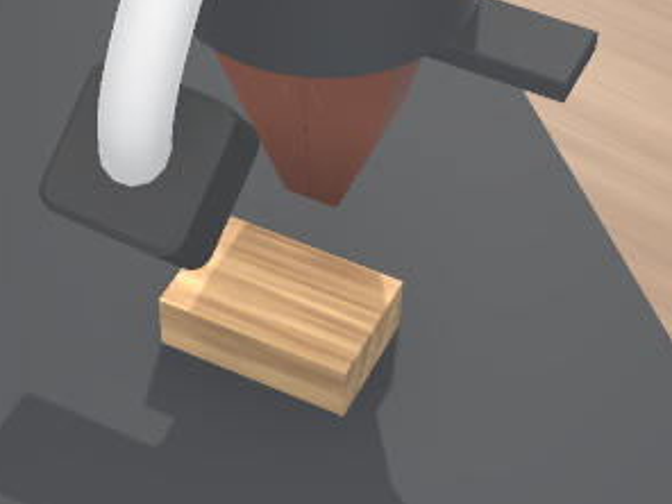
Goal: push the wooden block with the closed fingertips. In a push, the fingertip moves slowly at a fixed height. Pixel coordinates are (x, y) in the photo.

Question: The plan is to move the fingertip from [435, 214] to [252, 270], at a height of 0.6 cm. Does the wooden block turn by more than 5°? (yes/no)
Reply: yes
